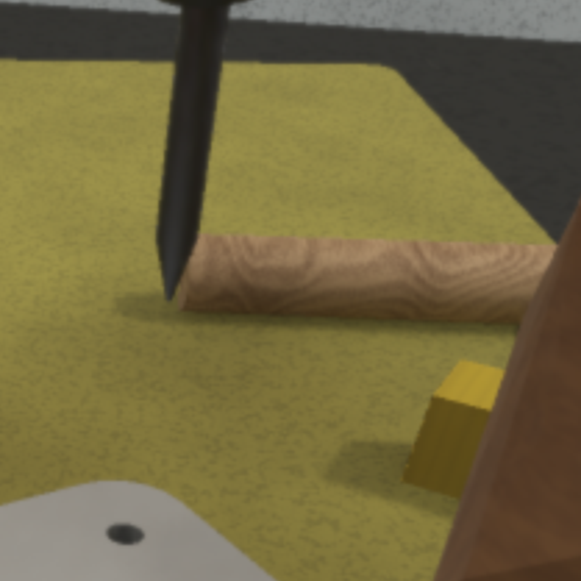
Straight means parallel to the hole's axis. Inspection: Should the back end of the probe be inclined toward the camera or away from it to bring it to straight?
The back end should be inclined 3° away from the camera.
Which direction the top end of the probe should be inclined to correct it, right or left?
It should be inclined to the right.
